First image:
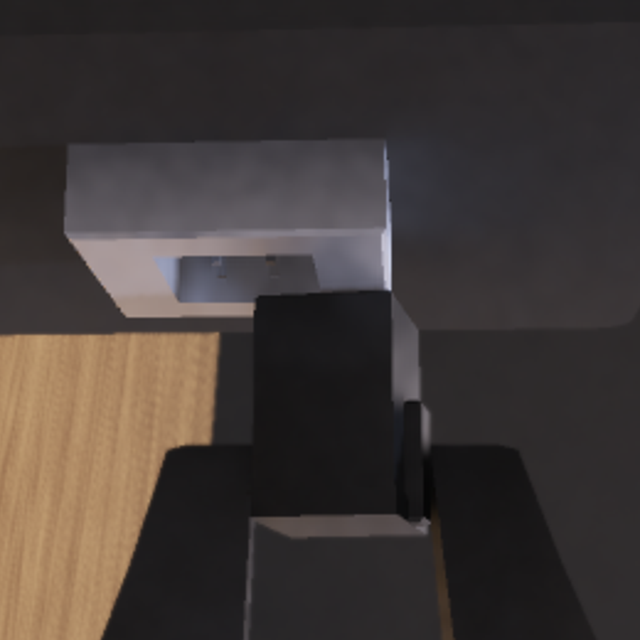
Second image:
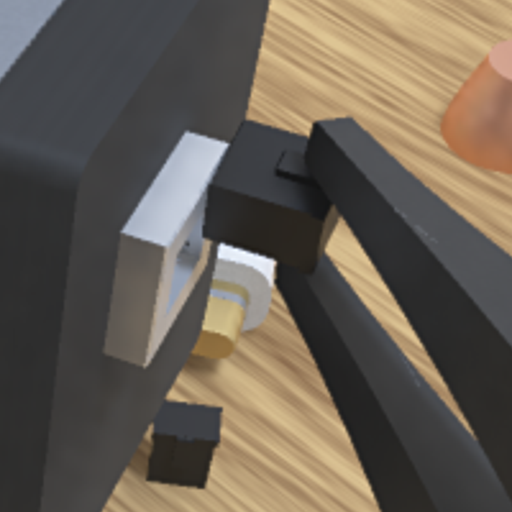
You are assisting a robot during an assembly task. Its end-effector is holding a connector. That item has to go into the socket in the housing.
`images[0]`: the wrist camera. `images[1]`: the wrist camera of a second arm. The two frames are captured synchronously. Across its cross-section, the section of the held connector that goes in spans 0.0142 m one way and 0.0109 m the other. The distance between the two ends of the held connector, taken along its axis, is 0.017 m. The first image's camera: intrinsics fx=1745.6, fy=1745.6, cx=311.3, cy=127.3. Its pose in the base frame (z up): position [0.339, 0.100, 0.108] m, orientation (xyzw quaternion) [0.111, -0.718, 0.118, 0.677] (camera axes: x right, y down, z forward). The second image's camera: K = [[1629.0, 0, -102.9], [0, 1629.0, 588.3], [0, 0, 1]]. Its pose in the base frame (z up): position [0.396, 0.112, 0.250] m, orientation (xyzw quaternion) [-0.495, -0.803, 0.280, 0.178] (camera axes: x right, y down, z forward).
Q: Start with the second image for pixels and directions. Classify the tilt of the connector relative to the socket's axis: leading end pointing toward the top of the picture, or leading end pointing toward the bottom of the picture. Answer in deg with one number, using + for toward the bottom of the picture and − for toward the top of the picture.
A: 0
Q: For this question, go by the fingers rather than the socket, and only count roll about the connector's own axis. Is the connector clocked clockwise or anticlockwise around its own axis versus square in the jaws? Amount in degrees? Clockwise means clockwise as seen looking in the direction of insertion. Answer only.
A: anticlockwise, 12°
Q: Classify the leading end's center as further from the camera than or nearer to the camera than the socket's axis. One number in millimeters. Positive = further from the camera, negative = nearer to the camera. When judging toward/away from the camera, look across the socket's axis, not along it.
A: 4
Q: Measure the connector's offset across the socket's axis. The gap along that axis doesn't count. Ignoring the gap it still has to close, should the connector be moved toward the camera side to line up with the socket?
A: Yes
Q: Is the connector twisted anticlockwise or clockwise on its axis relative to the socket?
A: anticlockwise
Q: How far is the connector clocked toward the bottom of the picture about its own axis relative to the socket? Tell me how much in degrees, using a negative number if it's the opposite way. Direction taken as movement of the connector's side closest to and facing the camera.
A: 8
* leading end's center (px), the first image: x=339, y=311
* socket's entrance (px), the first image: x=242, y=280
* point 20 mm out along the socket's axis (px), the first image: x=238, y=549
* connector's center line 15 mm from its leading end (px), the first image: x=340, y=498
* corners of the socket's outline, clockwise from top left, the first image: x=152, y=257, x=312, y=254, x=323, y=301, x=179, y=303
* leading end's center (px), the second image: x=221, y=178
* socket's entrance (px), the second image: x=188, y=257
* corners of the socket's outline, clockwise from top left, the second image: x=212, y=196, x=200, y=258, x=165, y=317, x=176, y=255
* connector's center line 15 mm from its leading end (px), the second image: x=321, y=207
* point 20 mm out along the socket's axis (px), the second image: x=321, y=299
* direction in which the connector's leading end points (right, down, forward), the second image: [-0.89, -0.35, 0.27]
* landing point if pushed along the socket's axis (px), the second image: x=221, y=177
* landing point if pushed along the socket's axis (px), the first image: x=339, y=309
